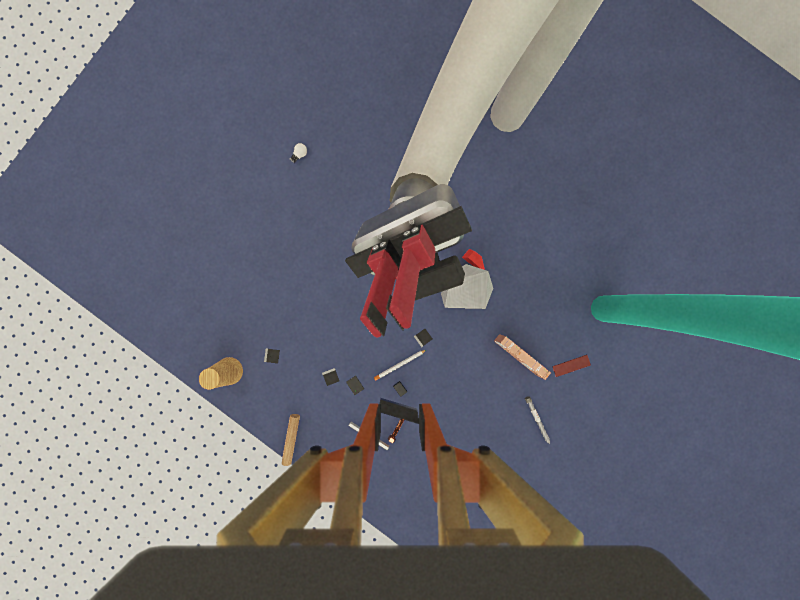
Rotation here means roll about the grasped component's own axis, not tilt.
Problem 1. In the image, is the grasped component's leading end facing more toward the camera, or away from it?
Away
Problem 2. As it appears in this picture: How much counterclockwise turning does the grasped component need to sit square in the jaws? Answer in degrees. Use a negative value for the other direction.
17
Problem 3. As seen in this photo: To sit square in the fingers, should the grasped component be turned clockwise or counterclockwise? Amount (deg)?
17° counterclockwise
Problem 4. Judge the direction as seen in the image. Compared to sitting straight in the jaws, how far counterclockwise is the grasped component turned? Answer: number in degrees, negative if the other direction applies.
-17
